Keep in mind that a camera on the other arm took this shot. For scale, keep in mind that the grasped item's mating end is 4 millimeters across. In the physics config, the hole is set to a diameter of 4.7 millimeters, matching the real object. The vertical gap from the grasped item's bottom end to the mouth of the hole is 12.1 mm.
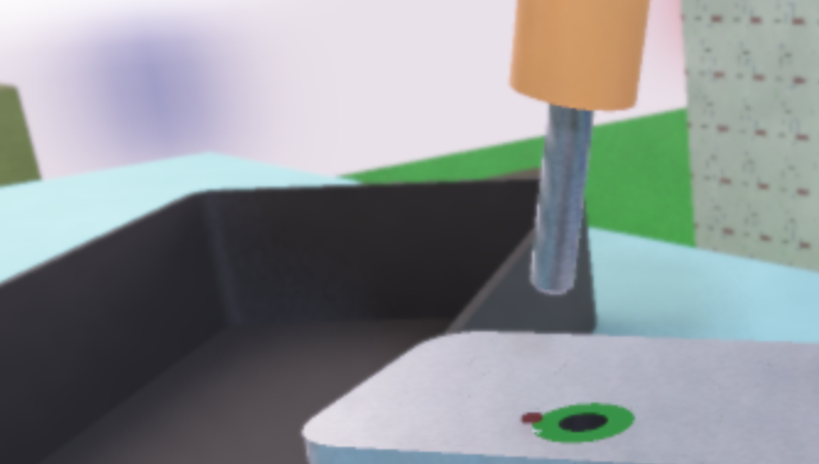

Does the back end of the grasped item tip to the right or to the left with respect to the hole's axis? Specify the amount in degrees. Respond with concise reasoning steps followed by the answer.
Tip at (551, 288)
20 mm back along its center line: (575, 69)
If it were straight, that would be at (525, 63)
The difference has a component of 49.2 px to the right
At about 11.79 px/mm, that's 49.2 / 11.79 = 4.2 mm
Its back end leans asin(4.2 / 20) = 12° that way, so its tip points to the left
=> Right, 12°
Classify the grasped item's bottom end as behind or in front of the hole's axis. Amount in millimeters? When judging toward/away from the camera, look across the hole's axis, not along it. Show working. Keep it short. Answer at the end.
Tip at (551, 288), hole at (583, 422)
Gap along the axis ≈ 12.1 mm
Pushed straight in, it lands at (564, 410)
Its miss has a component of 13.6 px away from the viewer
Scale that way ≈ 3.86 px/mm
Offset = 13.6 / 3.86 = 3.5 mm
=> Behind, 3.5 mm
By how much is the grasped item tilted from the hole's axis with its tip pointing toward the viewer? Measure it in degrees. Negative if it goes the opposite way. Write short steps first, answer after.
If it were straight, the grasped item would be seen about 74° from end-on
It's seen about 69° from end-on
Its back end leans 74 - 69 = 5° toward the viewer, so its tip points away from the viewer
=> -5
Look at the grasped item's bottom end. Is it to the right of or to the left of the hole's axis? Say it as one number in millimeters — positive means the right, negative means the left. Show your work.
Tip at (551, 288), hole at (583, 422)
Gap along the axis ≈ 12.1 mm
Pushed straight in, it lands at (564, 410)
Its miss has a component of 17.2 px to the left
Scale that way ≈ 10.65 px/mm
Offset = 17.2 / 10.65 = 1.6 mm
=> -1.6
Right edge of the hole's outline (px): (608, 419)
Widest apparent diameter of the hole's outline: 50 px
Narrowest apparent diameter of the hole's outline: 19 px
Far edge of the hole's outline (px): (582, 413)
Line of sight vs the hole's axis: 68°
